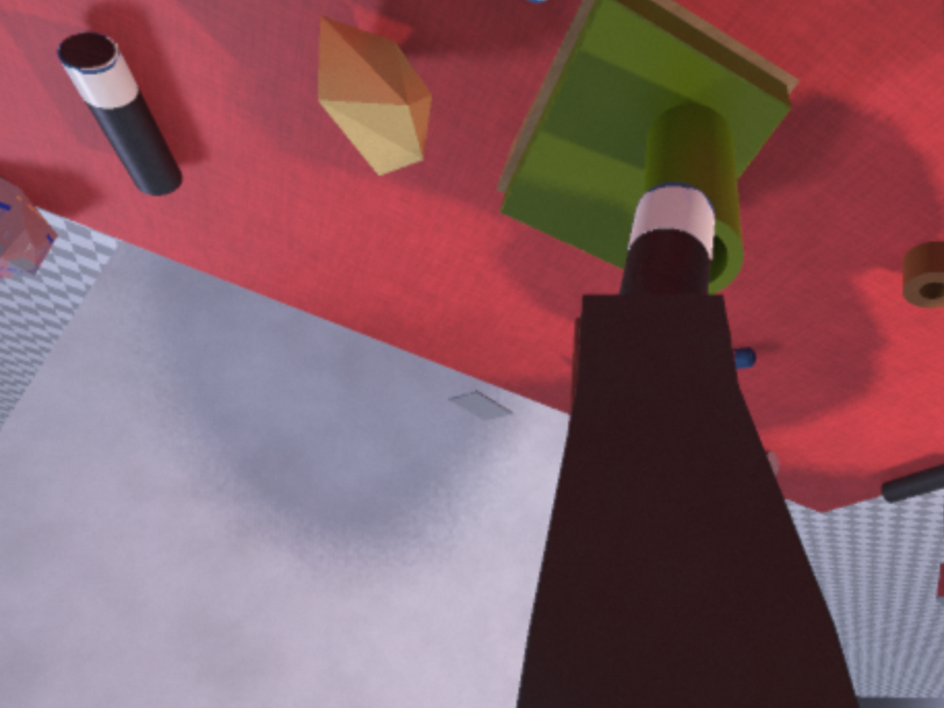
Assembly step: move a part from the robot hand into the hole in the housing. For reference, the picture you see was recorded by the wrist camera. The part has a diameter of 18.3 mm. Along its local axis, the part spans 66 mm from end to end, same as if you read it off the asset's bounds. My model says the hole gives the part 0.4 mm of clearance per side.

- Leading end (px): (675, 216)
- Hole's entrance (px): (691, 258)
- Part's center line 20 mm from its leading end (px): (667, 271)
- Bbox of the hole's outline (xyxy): [654, 227, 728, 287]
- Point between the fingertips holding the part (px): (649, 376)
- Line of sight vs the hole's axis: 37 degrees
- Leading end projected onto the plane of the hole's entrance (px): (675, 196)
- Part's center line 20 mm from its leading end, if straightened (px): (674, 270)
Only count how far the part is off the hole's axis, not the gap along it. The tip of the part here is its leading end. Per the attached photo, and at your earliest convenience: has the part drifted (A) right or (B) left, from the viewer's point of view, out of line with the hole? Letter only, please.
B
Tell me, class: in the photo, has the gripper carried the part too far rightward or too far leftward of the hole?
It has carried it too far leftward.
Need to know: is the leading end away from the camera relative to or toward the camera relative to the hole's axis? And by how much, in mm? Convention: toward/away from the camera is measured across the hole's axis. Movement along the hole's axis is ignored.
Toward, 18.4 mm
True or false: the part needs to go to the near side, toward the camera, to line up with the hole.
False
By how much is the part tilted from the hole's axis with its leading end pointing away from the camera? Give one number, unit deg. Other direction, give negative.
-1
